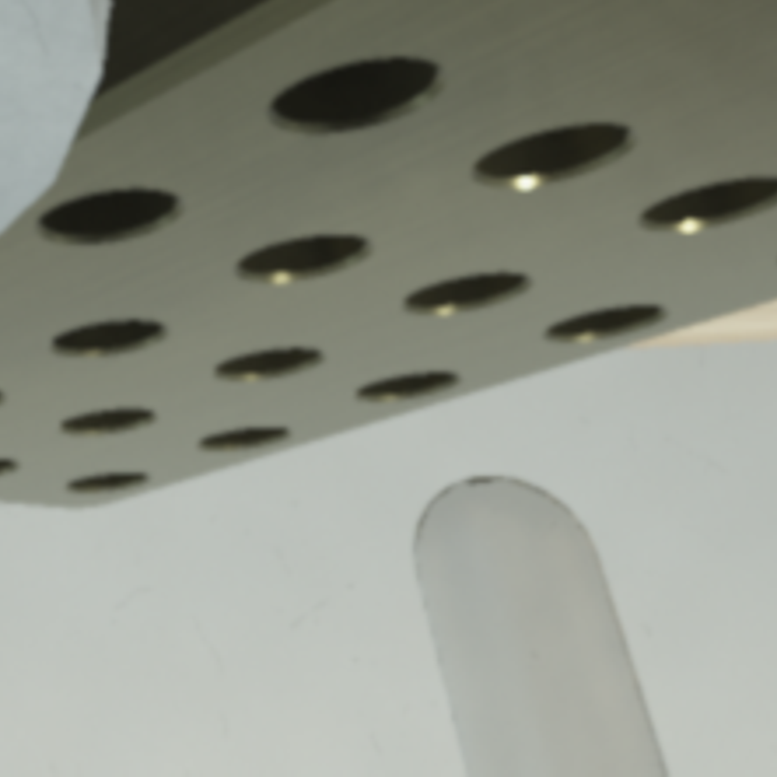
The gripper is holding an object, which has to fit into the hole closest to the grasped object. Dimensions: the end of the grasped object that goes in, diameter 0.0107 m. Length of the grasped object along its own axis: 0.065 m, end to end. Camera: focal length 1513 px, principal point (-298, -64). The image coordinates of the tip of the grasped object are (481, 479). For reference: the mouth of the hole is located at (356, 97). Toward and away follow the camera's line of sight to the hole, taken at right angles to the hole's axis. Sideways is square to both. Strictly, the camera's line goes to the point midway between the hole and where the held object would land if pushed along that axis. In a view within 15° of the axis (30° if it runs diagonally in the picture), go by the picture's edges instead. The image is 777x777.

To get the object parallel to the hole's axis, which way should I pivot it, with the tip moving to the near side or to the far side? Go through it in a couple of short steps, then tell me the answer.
If it were straight, the object would be seen about 80° from end-on
It's seen about 77° from end-on
Its tail end leans 80 - 77 = 3° to the near side, so its tip points to the far side
Final answer: Near side

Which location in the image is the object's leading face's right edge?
(498, 477)

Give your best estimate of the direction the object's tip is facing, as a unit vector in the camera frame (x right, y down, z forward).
[0.00, -0.83, 0.56]

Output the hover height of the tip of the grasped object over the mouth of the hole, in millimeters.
27.9 mm
